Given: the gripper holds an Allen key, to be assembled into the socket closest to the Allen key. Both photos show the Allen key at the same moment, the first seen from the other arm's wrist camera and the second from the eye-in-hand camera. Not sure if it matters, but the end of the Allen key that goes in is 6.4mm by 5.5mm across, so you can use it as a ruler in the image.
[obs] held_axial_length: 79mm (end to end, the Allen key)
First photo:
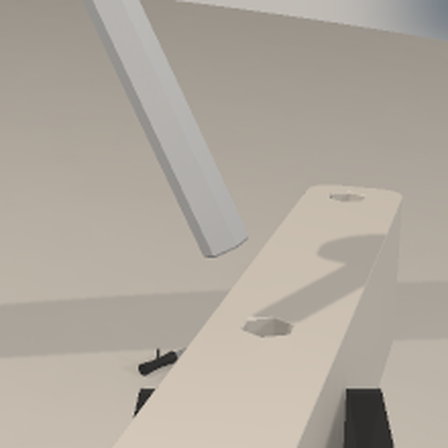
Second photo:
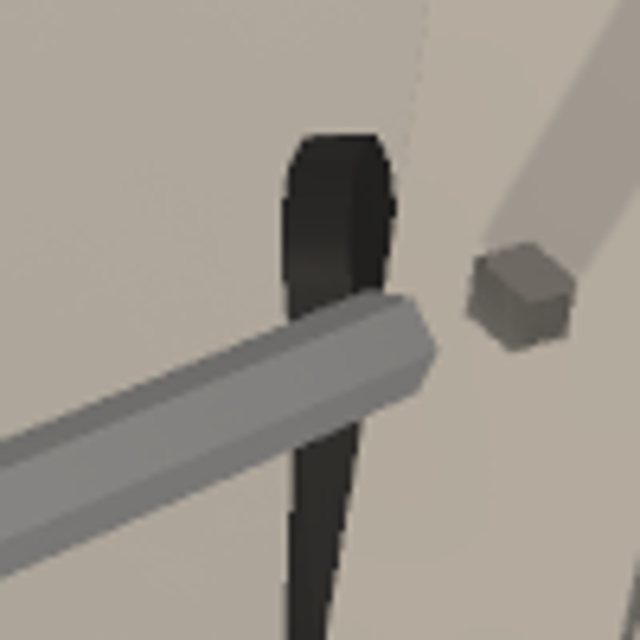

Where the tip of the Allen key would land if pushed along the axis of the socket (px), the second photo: (428, 274)
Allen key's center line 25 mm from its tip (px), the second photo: (102, 466)

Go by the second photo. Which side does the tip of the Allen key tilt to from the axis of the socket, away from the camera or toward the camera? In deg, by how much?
Toward, 7.1 deg

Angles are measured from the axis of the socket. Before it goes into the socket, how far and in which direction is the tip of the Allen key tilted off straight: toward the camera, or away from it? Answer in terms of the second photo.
7.1° toward the camera
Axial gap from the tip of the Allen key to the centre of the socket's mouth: 10 mm

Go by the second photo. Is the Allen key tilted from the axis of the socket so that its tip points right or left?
Right

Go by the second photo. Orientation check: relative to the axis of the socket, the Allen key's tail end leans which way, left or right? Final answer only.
Left
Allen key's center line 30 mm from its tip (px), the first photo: (125, 31)
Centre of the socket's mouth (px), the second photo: (519, 298)

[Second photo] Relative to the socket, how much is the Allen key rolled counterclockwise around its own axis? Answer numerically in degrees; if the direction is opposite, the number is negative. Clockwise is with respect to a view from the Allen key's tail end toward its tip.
-16.3

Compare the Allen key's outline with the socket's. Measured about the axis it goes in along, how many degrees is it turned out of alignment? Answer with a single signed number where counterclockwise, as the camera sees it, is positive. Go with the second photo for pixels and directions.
-16.3 degrees
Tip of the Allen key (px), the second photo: (397, 339)
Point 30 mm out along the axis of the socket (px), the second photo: (426, 521)

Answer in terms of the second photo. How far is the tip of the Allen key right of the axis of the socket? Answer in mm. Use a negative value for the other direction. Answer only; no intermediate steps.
-5

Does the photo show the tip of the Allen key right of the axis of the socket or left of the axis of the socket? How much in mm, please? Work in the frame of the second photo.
Left, 5 mm
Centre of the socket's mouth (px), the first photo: (267, 326)
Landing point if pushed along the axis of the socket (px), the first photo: (226, 321)
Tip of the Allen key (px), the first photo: (227, 248)

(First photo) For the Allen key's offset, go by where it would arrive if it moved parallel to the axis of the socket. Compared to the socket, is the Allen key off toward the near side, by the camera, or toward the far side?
Toward the far side, 1 mm.
